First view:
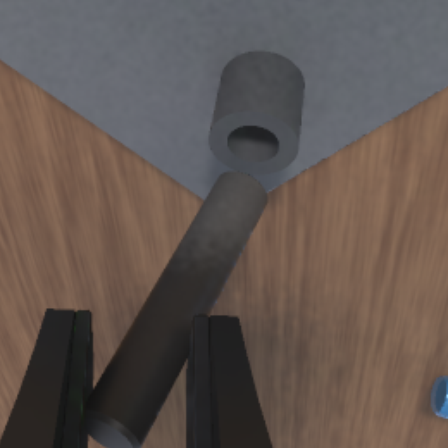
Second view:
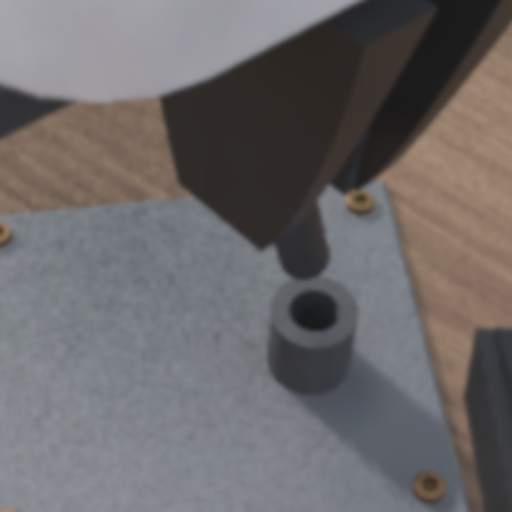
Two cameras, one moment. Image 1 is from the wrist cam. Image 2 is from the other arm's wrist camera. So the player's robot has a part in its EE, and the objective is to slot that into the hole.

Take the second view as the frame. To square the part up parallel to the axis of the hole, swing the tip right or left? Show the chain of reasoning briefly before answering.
Tip at (305, 258)
10 mm back along its center line: (296, 228)
If it were straight, that would be at (309, 216)
The difference has a component of 11.2 px left
At about 7.11 px/mm, that's 11.2 / 7.11 = 1.6 mm
Its tail end leans asin(1.6 / 10) = 9° that way, so its tip points right
So: Left

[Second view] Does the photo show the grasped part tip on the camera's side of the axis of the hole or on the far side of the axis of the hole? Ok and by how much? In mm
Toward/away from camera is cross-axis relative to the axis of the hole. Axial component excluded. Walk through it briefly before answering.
The second view: tip at (305, 258), hole at (314, 310)
The first view: tip at (243, 188), hole at (253, 144)
Let g be the gap along the axis, d the offset away from the second view's camera, and s the offset to the right in the second view
s ≈ -2.3 mm
In the second view it looks 7.4 mm out along the axis: 0.58 g + 0.82 d + 0.01 s = 7.4
In the first view it looks 6.2 mm out along the axis: 0.72 g - 0.42 d + 0.55 s = 6.2
Solving: g = 11.1 mm, d = 1.2 mm
So: Far side, 1.2 mm

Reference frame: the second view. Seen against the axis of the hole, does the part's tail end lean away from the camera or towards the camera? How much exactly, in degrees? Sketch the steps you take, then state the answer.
Tip at (305, 258)
10 mm back along its center line: (296, 228)
If it were straight, that would be at (309, 216)
The difference has a component of 12.1 px towards the camera
At about 5.53 px/mm, that's 12.1 / 5.53 = 2.2 mm
Its tail end leans asin(2.2 / 10) = 13° that way, so its tip points away from the camera
So: Towards, 13°
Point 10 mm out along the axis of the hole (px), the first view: (245, 195)
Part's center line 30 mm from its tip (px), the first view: (143, 370)
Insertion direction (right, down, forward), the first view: [0.19, -0.69, 0.70]
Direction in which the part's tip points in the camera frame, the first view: [0.45, -0.63, 0.63]
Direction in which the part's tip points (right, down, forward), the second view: [0.24, 0.43, 0.87]
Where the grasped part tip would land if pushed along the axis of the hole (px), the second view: (300, 302)
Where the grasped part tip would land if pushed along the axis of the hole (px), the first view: (252, 131)
